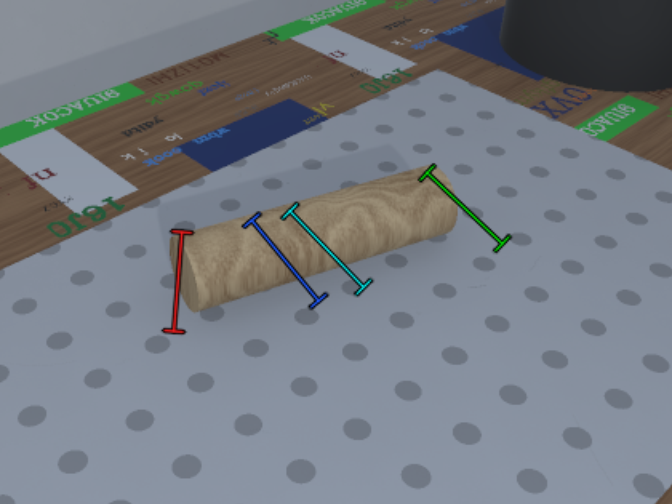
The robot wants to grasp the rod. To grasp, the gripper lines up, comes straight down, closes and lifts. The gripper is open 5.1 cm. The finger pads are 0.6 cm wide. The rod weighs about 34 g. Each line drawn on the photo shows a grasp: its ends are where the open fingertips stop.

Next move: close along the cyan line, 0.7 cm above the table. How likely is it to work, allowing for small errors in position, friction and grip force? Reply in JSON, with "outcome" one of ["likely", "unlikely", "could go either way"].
{"outcome": "likely"}
